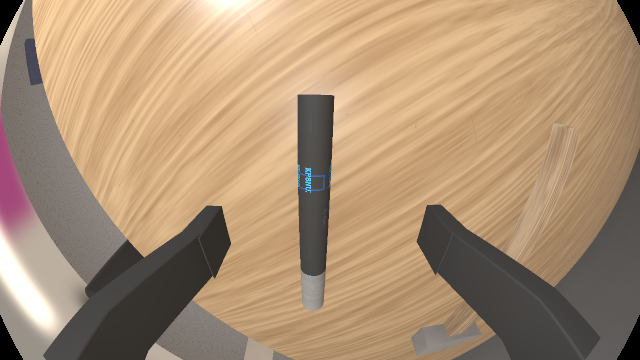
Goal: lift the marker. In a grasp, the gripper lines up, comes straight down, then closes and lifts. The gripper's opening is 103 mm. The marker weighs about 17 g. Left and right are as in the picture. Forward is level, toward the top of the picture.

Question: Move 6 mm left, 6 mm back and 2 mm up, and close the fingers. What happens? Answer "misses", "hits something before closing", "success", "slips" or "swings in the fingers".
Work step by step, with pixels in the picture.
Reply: Open fingertips: (218, 236) and (410, 236)
Their height above the table: 20 mm
Way in: clear.
Between the pads: nothing. They close 4 mm short of it.
Answer: misses
